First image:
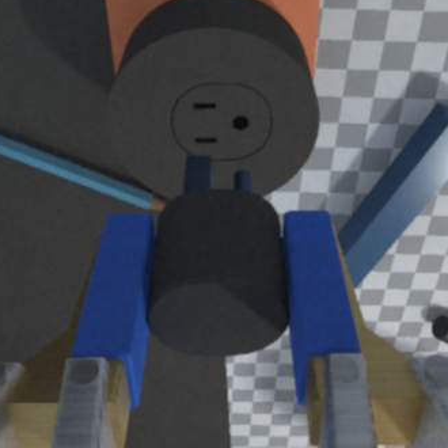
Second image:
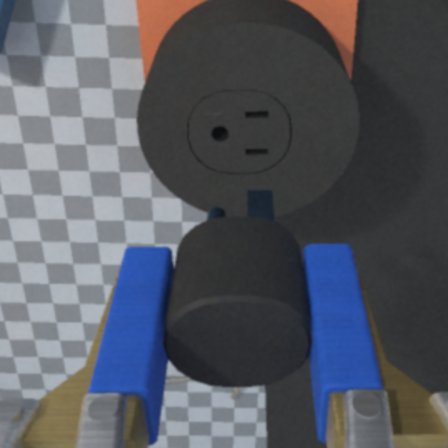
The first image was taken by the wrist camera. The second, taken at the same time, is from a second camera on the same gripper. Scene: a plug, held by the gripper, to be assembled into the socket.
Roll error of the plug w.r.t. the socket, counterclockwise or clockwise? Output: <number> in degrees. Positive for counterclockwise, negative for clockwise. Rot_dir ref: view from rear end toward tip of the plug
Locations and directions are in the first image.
+0.2
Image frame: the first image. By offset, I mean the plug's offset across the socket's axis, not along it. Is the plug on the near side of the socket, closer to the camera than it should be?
Yes
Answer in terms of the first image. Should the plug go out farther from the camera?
Yes
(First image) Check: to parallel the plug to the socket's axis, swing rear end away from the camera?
No
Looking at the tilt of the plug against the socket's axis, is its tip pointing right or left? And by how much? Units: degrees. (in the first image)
0.1 deg left
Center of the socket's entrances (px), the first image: [221, 123]
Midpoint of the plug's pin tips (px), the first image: [219, 176]
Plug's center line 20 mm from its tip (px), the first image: [219, 231]
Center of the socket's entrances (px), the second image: [239, 133]
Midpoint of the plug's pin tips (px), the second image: [239, 213]
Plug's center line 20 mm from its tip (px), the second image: [238, 263]
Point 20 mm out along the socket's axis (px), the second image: [239, 169]
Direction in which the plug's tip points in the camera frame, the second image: [-0.01, -0.49, 0.87]
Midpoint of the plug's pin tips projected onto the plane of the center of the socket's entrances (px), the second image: [240, 148]
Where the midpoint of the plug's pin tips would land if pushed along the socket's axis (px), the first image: [220, 109]
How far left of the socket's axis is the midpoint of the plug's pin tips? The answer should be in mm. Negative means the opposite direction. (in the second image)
-0.4
